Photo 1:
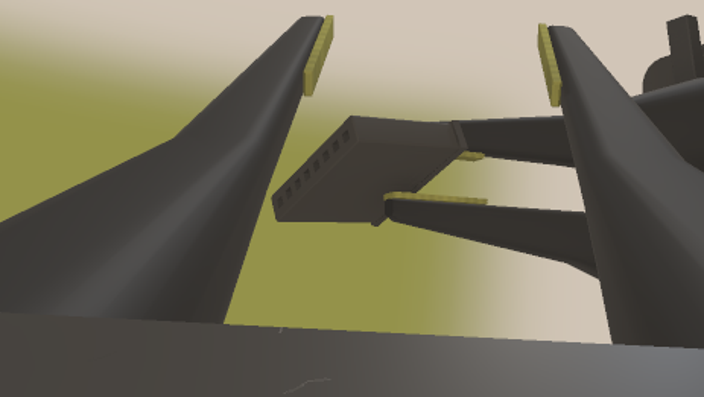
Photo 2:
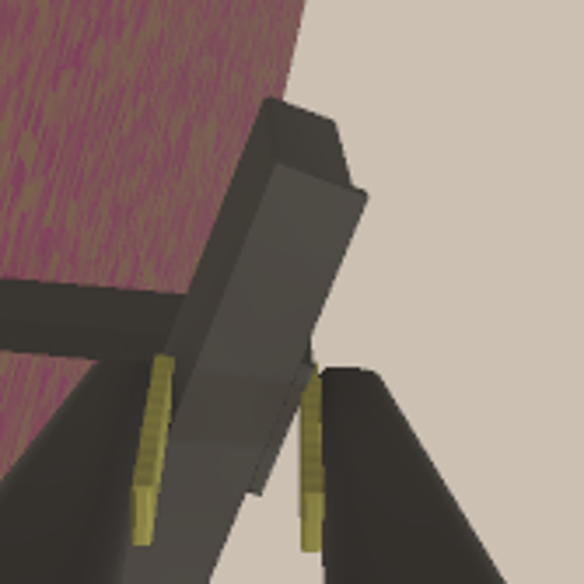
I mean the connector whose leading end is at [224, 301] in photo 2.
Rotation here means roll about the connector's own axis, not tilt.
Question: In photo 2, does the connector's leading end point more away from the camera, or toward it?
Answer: away

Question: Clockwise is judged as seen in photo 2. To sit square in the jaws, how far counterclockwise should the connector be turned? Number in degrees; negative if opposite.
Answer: 19

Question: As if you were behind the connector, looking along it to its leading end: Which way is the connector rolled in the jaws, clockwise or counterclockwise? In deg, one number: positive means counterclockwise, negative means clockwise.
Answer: -19

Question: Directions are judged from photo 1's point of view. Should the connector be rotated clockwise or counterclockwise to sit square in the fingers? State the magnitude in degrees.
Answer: 19 degrees clockwise

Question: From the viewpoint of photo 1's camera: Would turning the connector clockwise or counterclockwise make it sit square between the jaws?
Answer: clockwise
